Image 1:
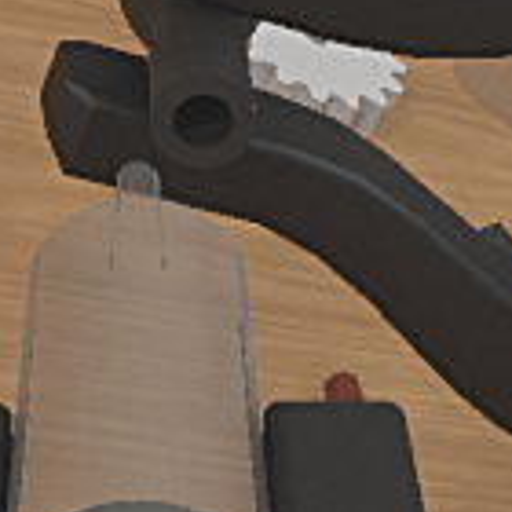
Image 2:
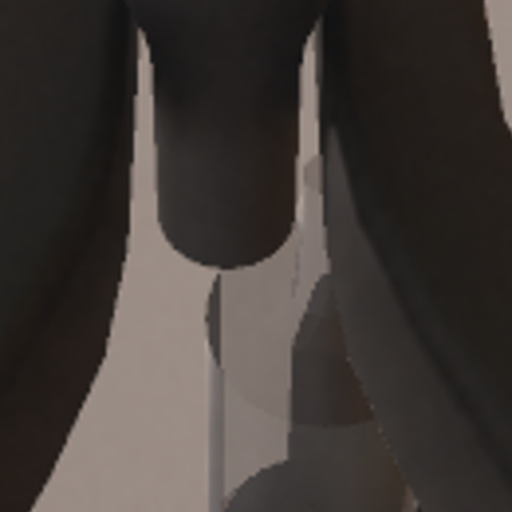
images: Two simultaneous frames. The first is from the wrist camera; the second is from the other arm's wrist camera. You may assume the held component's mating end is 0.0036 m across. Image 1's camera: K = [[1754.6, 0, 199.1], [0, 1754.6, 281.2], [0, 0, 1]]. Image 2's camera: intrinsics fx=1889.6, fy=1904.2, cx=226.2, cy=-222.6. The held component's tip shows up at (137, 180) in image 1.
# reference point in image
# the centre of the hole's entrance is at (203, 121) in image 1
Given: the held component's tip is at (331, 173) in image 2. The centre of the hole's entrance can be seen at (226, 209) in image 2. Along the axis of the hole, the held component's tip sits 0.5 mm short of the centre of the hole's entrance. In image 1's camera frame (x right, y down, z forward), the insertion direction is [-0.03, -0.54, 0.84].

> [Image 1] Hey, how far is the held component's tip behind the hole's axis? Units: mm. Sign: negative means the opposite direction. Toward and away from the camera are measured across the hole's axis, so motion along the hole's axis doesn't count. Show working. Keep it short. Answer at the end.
Image 1: leading end at (137, 180), hole at (203, 121)
Image 2: leading end at (331, 173), hole at (226, 209)
Let g be the gap along the axis, d the offset away from image 1's camera, and s the offset to the right in image 1
s ≈ -4.6 mm
In image 1 it looks 3.7 mm out along the axis: 0.47 g + 0.88 d + 0.04 s = 3.7
In image 2 it looks 5.6 mm across the axis (right is positive): 0.92 d - 0.39 s = 5.6
Solving: g = 0.5 mm, d = 4.1 mm
Answer: 4.1
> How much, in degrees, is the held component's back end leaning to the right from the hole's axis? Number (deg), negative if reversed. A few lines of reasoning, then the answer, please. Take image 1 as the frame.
Leading end at (137, 180)
30 mm back along its center line: (138, 452)
If it were straight, that would be at (138, 452)
The difference has a component of 0.0 px to the right
At about 18.3 px/mm, that's 0.0 / 18.3 = 0.0 mm
Its back end leans asin(0.0 / 30) = 0° that way
Answer: 0
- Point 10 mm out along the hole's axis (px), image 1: (208, 195)
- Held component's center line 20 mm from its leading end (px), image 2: (319, 374)
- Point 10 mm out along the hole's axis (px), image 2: (226, 316)
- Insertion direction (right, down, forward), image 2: [0.00, -0.74, -0.67]
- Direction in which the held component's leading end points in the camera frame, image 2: [0.00, -0.74, -0.67]
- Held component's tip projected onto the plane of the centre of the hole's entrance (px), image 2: (331, 167)
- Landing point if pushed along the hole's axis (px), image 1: (137, 176)
